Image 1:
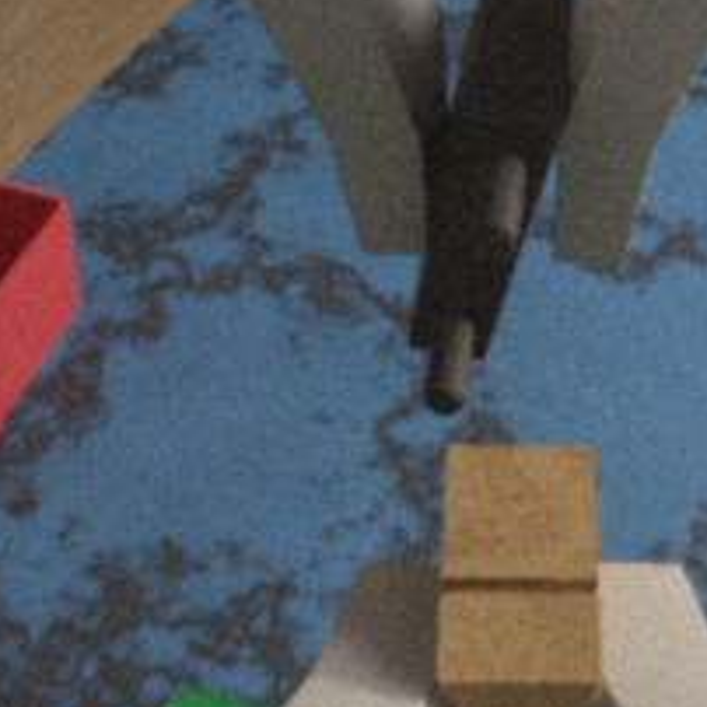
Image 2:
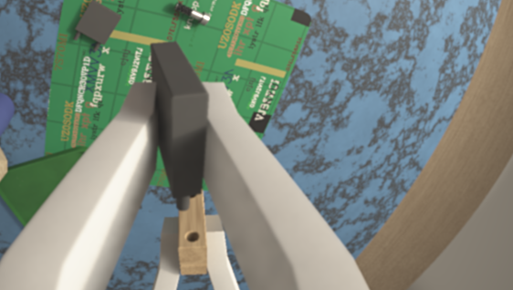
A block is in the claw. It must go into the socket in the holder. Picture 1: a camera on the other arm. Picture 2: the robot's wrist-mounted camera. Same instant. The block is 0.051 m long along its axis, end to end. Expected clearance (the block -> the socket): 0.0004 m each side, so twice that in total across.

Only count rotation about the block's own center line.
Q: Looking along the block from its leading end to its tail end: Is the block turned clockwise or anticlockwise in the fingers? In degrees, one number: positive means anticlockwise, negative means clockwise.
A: -13
